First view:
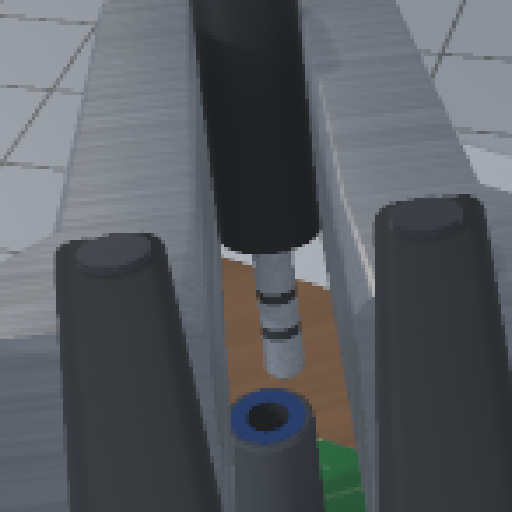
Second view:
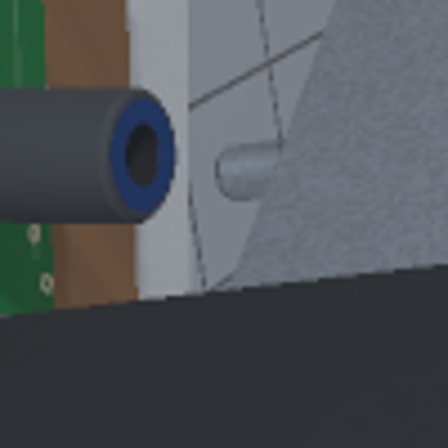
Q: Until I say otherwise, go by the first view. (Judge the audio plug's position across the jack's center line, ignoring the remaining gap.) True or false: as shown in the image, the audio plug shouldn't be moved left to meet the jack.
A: False
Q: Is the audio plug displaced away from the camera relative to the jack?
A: Yes
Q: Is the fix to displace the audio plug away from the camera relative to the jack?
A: No
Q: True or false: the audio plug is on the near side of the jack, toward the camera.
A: False
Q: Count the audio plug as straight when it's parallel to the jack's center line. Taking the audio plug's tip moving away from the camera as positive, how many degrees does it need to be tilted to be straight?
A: 12°
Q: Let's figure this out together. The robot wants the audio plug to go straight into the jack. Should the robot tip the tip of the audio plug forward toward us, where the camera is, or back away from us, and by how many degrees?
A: Back away from us, 12 degrees.
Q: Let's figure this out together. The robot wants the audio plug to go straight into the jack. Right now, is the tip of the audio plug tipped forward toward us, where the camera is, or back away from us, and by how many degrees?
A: Forward toward us, 12 degrees.
